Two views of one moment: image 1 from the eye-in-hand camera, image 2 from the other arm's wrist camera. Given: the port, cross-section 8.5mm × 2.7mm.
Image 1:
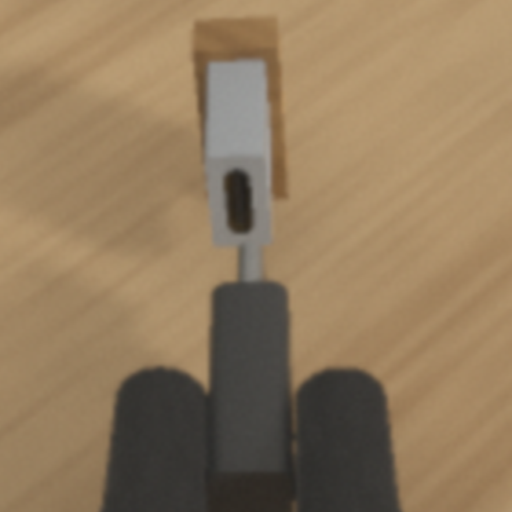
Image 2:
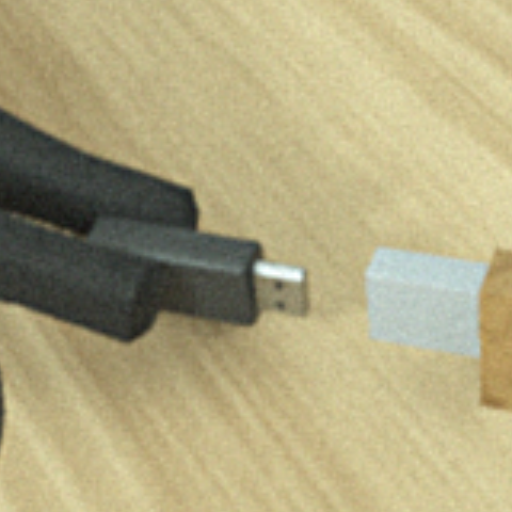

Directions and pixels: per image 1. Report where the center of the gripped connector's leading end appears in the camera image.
[251, 272]
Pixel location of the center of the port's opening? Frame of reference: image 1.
[238, 202]
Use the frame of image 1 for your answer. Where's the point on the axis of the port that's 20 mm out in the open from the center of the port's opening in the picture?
[237, 346]
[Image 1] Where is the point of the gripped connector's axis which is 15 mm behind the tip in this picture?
[251, 385]
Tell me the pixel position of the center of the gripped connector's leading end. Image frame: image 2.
[306, 293]
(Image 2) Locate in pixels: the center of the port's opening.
[374, 293]
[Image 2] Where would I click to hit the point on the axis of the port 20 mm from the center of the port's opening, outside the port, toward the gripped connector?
[233, 270]
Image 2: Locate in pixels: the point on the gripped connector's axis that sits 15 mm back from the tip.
[202, 275]
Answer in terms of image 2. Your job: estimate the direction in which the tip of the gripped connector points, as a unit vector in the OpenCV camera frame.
[0.95, 0.16, -0.25]
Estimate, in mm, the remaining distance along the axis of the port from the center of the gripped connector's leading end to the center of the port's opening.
9 mm
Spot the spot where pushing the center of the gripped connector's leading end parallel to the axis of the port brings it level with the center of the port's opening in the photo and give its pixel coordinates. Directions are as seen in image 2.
[372, 304]
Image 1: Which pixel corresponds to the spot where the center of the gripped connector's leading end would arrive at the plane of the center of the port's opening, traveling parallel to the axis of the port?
[251, 209]
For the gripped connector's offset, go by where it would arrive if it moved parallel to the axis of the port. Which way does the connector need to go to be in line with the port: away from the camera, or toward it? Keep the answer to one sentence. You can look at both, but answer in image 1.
It needs to go toward the camera.
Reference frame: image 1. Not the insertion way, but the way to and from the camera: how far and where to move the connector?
1 mm closer to the camera
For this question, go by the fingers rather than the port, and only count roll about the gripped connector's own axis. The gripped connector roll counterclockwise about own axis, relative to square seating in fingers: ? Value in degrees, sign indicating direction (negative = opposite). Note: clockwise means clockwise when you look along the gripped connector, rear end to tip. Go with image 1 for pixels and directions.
2
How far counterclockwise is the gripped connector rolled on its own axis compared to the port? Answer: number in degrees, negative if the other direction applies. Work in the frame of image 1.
-1
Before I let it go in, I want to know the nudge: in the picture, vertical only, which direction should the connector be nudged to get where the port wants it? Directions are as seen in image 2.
Up
